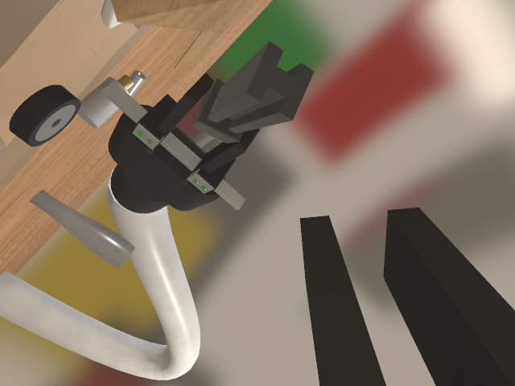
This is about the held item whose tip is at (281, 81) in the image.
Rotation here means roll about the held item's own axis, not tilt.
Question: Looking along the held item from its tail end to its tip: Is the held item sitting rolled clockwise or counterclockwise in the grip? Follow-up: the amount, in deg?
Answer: Clockwise, 18°

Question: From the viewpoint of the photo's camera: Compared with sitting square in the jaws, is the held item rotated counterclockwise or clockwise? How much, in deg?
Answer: Counterclockwise, 18°

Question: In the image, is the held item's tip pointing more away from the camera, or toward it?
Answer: Toward

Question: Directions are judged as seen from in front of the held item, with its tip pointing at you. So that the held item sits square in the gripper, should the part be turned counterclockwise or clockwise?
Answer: Clockwise
